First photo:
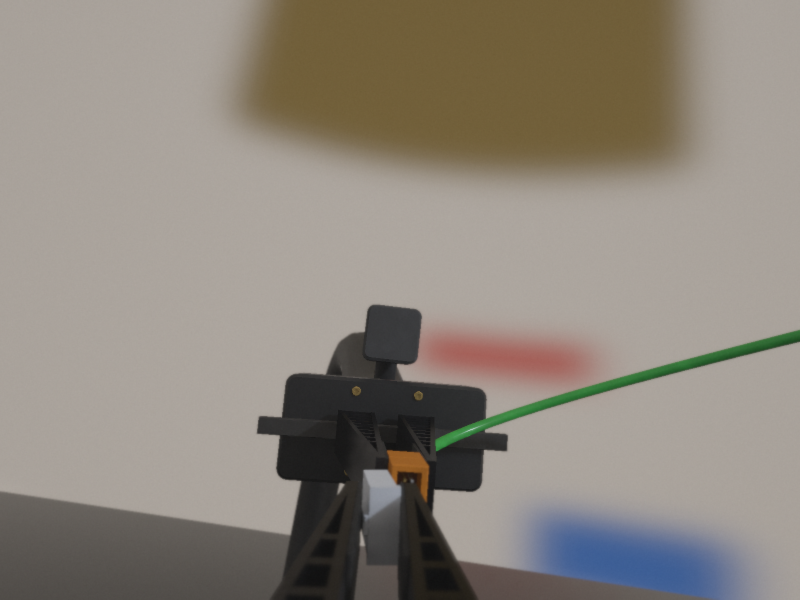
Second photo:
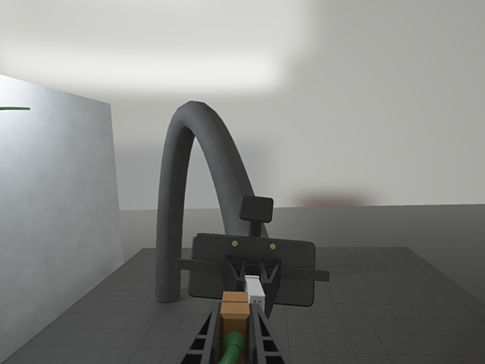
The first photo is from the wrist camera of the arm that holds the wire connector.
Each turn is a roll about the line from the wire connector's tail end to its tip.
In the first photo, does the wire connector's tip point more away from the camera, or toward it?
Away
